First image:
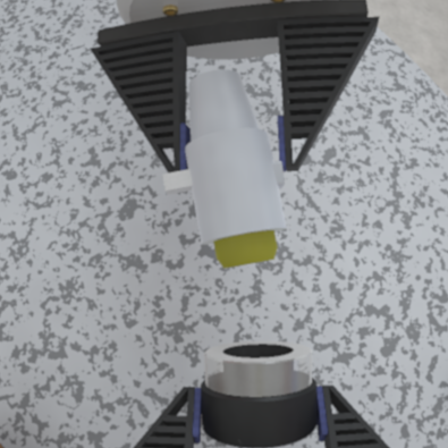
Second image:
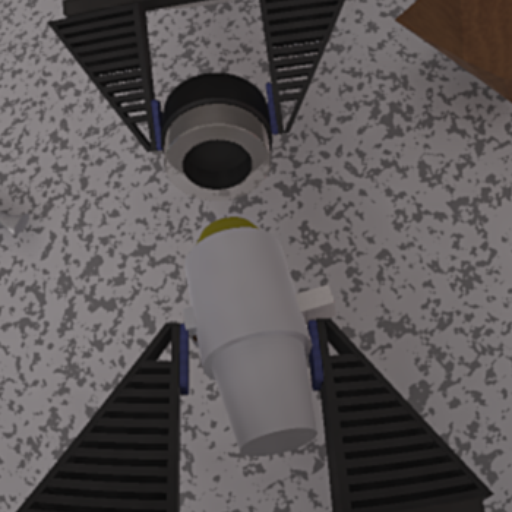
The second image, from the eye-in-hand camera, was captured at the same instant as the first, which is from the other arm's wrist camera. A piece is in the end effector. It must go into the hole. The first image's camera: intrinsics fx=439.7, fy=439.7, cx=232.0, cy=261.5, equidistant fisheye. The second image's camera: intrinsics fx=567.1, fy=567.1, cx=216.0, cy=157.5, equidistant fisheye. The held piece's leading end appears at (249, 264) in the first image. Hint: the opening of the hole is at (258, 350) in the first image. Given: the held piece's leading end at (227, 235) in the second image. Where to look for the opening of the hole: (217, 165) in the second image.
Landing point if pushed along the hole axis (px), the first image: (251, 349)
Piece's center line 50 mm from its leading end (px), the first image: (219, 103)

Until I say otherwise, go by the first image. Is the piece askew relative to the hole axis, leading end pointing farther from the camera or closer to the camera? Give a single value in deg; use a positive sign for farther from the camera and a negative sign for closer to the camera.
-1
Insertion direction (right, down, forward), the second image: [-0.02, -0.69, 0.73]
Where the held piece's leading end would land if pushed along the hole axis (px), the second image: (225, 168)
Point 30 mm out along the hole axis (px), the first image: (255, 247)
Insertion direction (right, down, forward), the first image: [0.03, 1.00, 0.00]

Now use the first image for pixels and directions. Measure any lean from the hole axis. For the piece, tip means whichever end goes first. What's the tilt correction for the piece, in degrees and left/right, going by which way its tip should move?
9° left

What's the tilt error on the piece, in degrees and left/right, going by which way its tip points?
9° right
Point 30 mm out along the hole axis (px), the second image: (219, 247)

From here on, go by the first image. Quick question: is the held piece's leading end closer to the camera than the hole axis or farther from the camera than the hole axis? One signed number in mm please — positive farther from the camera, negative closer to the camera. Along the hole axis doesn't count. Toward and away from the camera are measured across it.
1.5

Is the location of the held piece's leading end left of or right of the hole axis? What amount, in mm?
Left, 2.1 mm

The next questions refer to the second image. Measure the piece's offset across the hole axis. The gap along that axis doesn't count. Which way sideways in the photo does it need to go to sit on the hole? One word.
left

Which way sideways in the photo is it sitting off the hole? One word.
right
